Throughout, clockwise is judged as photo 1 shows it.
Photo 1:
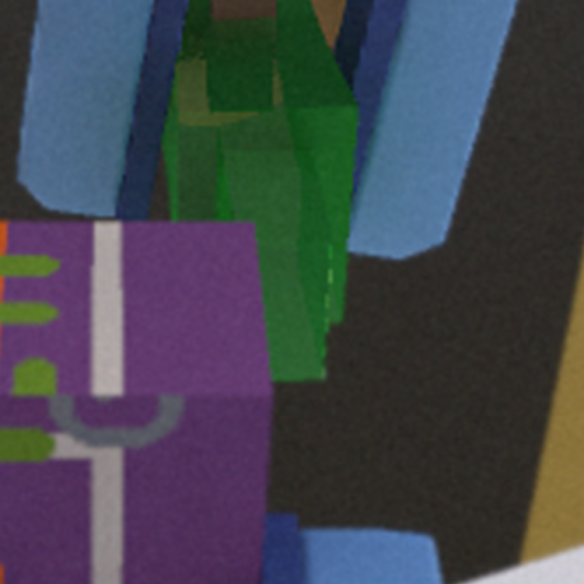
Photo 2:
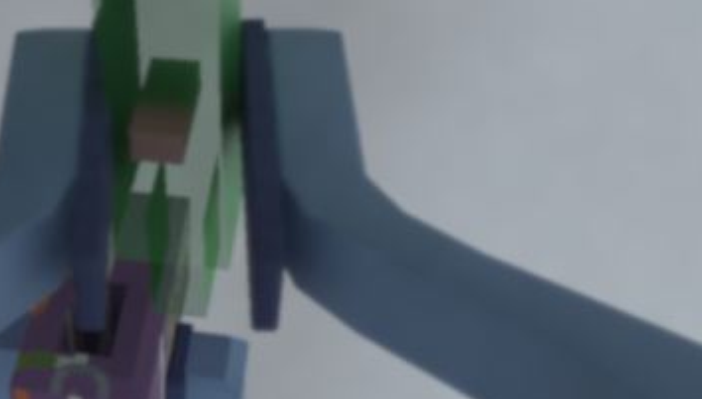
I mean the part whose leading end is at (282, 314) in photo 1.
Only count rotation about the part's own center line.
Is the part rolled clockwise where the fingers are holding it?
No
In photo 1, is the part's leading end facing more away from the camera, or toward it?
Toward
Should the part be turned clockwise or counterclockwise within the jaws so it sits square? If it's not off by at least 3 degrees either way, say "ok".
Clockwise
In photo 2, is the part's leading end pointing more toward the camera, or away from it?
Away
